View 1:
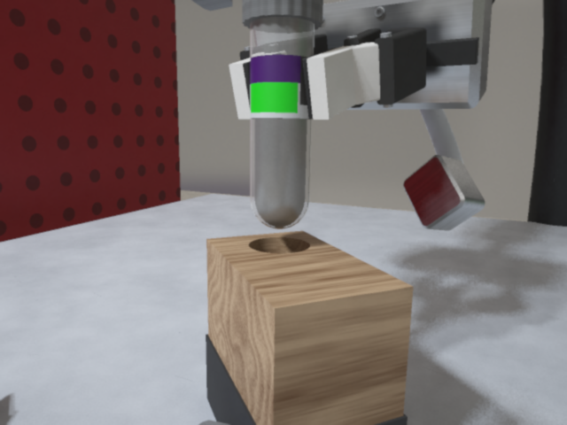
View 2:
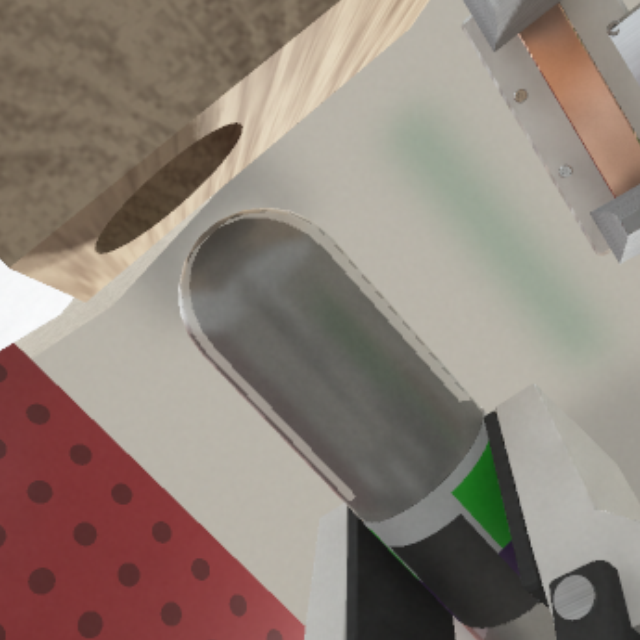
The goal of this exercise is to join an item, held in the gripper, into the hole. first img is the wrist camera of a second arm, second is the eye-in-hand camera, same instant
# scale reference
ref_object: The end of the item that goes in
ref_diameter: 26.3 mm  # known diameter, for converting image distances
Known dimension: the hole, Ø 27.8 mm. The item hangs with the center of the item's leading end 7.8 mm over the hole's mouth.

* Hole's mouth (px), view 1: [279, 244]
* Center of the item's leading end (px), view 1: [279, 227]
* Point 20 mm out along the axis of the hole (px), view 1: [280, 201]
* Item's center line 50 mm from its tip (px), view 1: [281, 113]
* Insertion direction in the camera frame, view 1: [-0.02, 0.98, 0.19]
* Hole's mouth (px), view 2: [171, 189]
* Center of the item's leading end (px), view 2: [208, 231]
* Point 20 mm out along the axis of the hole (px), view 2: [265, 292]
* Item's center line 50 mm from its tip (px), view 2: [425, 467]
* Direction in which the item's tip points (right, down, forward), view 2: [-0.66, -0.73, -0.17]
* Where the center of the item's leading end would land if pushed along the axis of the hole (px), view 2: [171, 190]
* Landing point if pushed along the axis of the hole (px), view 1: [279, 244]
